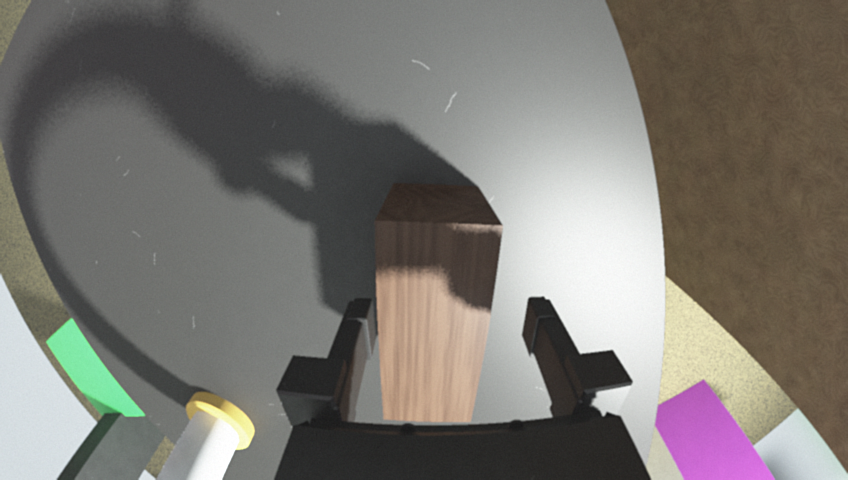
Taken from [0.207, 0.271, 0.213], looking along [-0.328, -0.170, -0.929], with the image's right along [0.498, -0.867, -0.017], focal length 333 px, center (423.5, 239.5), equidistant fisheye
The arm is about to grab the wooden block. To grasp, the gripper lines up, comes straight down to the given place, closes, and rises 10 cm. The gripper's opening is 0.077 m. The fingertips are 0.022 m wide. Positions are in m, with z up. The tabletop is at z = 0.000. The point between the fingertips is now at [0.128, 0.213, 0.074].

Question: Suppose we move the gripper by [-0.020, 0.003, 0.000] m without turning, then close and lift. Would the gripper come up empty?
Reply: No
